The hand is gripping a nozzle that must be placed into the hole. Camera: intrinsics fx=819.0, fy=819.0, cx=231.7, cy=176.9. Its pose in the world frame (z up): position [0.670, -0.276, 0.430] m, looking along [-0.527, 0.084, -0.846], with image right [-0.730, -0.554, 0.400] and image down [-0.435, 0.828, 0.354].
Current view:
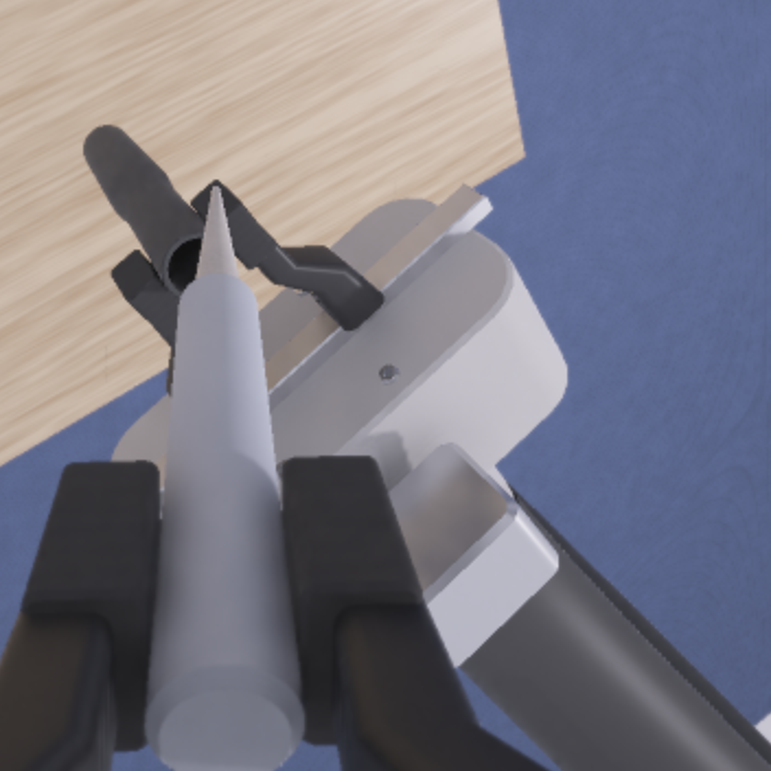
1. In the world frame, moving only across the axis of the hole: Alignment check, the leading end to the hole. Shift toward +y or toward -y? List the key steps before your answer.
Move to the right ≈ -2.0 mm, along [-0.82, -0.56, 0.14]
Move toward the bottom of the picture ≈ 18.4 mm, along [-0.54, 0.83, 0.17]
y: -2.0 × -0.56 + 18.4 × 0.83 = 16.4 mm
So: +y

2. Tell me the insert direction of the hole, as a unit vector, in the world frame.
[-0.21, 0.06, -0.98]

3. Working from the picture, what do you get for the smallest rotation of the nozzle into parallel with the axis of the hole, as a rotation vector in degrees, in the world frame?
[13, -8, -3]

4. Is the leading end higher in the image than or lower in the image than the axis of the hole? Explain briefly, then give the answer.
Leading end at (216, 189), hole at (197, 267)
Gap along the axis ≈ 7.6 mm
Pushed straight in, it lands at (206, 181)
Its miss has a component of 85.0 px toward the top of the picture
Scale that way ≈ 4.62 px/mm
Offset = 85.0 / 4.62 = 18.4 mm
So: Higher

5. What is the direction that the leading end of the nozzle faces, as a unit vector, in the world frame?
[-0.35, -0.17, -0.92]

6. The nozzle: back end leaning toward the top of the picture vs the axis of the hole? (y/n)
No

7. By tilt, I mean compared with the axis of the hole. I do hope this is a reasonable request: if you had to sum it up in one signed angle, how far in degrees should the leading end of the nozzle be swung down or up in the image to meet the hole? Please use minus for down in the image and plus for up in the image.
-6°

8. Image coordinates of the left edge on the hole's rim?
(168, 270)
